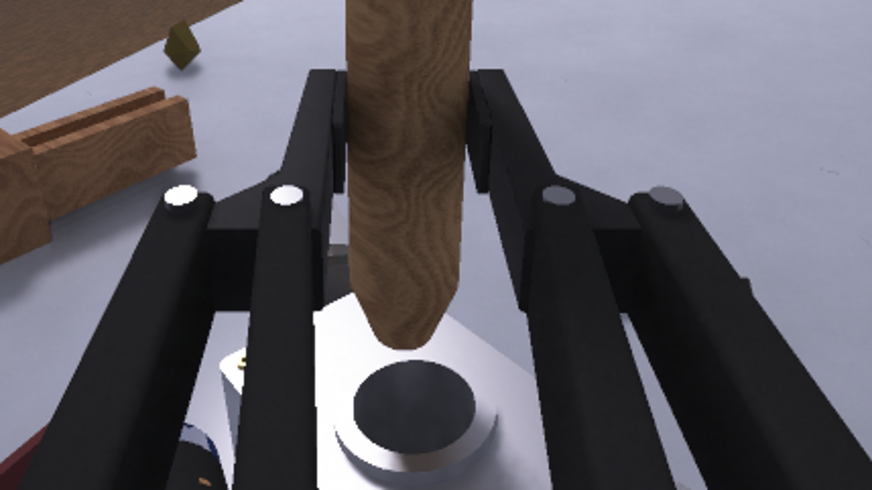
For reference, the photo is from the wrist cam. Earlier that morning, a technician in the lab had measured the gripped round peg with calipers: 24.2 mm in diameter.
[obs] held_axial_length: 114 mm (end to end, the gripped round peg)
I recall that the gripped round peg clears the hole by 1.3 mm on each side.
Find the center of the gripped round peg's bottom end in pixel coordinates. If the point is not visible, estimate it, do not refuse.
x=402, y=327
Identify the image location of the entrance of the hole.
x=413, y=403
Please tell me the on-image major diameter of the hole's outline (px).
123 px
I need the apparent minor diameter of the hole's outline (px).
94 px
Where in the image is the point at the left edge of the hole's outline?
x=352, y=407
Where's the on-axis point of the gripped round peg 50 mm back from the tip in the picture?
x=406, y=135
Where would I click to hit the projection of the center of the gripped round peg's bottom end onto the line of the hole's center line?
x=410, y=364
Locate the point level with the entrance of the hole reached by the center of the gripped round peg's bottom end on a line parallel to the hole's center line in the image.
x=405, y=364
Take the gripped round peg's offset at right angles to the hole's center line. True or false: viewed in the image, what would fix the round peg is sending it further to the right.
True
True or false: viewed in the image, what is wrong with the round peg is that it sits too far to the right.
False
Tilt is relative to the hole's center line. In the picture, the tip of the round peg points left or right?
left
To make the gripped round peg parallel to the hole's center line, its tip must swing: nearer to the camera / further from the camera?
Nearer
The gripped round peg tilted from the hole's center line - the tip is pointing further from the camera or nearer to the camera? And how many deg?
Further, 5°
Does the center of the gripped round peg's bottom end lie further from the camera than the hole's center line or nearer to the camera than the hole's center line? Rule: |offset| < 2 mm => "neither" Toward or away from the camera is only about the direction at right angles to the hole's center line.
Further
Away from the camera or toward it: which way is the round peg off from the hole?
away
